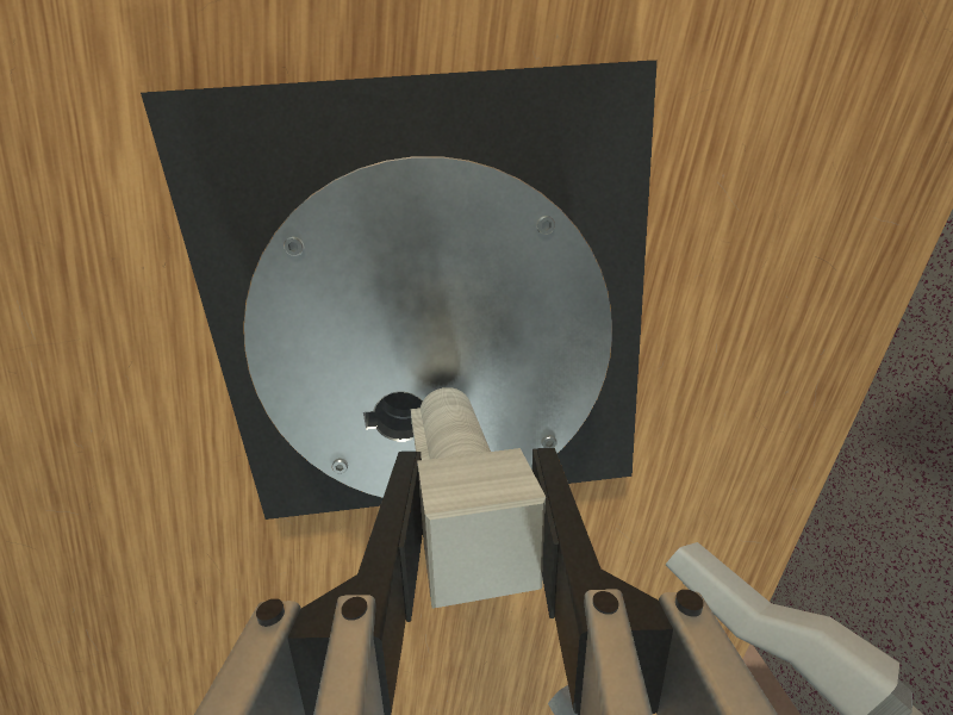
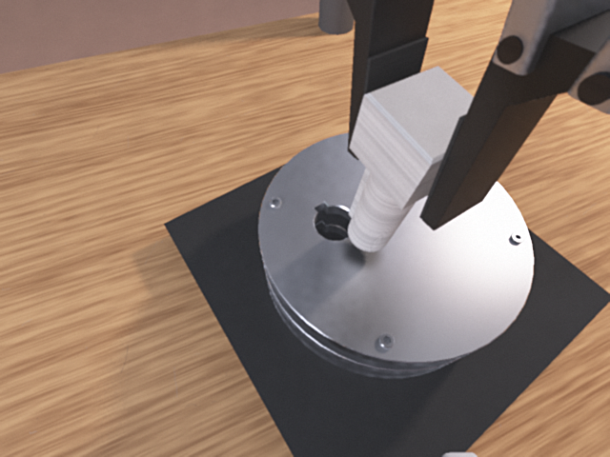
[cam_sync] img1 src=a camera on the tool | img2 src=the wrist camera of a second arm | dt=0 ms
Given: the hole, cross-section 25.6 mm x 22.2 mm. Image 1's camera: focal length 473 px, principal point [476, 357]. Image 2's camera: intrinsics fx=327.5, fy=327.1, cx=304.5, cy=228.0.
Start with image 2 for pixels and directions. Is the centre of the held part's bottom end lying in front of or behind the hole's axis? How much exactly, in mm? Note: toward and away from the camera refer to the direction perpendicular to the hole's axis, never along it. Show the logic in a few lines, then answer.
Image 2: tip at [368, 233], hole at [334, 222]
Image 1: tip at [445, 410], hole at [401, 417]
Let g be the gap along the axis, d the offset away from image 2's camera, and s the offset to the right in image 2
s ≈ 18.0 mm
In image 2 it looks -2.7 mm out along the axis: 0.56 g + 0.82 d - 0.07 s = -2.7
In image 1 it looks -4.0 mm out along the axis: 0.48 g - 0.54 d - 0.7 s = -4.0
Solving: g = 9.0 mm, d = -7.9 mm
So: 7.9 mm in front

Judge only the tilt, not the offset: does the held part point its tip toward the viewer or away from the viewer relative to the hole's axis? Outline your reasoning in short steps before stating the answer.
Tip at [368, 233]
50 mm back along its center line: [402, 170]
If it were straight, that would be at [392, 161]
The difference has a component of 6.3 px toward the viewer
At about 1.98 px/mm, that's 6.3 / 1.98 = 3.2 mm
Its tail end leans asin(3.2 / 50) = 4° that way, so its tip points away from the viewer
So: Away

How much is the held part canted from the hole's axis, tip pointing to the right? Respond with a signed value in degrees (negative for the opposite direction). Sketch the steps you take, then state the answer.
Tip at [368, 233]
50 mm back along its center line: [402, 170]
If it were straight, that would be at [392, 161]
The difference has a component of 10.9 px to the right
At about 2.81 px/mm, that's 10.9 / 2.81 = 3.9 mm
Its tail end leans asin(3.9 / 50) = 4° that way, so its tip points to the left
So: -4

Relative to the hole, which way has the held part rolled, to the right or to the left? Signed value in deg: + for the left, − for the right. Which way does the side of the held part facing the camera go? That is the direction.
3
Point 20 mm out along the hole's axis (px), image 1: [398, 442]
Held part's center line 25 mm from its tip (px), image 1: [455, 443]
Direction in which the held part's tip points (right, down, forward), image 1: [-0.19, -0.35, 0.92]
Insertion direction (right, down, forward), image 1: [-0.09, -0.36, 0.93]
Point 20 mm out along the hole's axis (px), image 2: [338, 199]
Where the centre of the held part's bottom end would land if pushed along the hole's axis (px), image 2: [365, 242]
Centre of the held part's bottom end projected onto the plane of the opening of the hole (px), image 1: [444, 400]

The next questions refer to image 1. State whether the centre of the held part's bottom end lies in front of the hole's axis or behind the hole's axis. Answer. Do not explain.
In front

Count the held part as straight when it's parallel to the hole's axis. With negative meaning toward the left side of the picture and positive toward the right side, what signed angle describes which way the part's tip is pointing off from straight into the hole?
-6°

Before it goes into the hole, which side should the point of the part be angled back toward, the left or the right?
It should be angled back toward the right.

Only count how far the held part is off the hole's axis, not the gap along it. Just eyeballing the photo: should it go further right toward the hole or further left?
It should go further left.

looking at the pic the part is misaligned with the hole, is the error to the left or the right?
to the right
